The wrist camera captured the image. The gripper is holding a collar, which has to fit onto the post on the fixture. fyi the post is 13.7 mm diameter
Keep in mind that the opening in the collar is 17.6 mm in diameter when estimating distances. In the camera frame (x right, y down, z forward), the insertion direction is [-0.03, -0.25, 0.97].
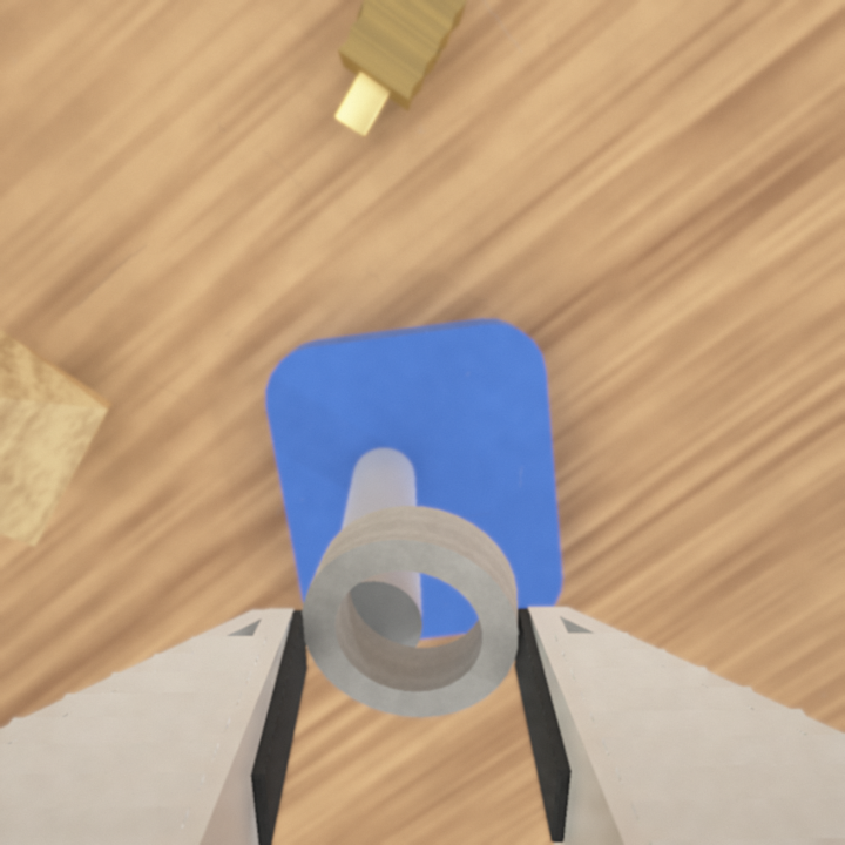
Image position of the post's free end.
[372, 626]
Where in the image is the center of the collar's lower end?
[416, 592]
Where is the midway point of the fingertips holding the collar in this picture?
[411, 637]
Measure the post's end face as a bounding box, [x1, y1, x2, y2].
[322, 581, 422, 670]
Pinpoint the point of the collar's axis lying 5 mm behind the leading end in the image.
[411, 617]
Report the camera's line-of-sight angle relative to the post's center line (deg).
32
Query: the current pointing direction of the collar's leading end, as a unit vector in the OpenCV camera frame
[0.12, -0.37, 0.92]
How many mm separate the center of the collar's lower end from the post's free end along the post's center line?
3.9 mm
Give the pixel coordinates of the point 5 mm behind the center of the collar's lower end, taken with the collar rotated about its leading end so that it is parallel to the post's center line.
[417, 613]
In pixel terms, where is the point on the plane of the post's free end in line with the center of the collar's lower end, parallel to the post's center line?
[415, 578]
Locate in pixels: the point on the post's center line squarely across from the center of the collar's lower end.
[371, 642]
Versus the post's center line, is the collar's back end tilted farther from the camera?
yes
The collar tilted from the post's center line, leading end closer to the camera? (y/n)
yes
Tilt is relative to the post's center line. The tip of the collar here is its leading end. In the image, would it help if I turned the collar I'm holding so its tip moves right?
No
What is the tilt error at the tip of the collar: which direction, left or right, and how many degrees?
Right, 8°
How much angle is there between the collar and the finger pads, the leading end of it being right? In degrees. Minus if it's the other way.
+8
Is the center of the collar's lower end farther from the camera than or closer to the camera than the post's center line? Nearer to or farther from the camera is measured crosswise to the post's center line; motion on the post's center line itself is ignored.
closer
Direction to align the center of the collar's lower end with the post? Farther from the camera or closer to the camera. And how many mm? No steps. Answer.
7.4 mm farther
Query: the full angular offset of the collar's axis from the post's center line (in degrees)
11
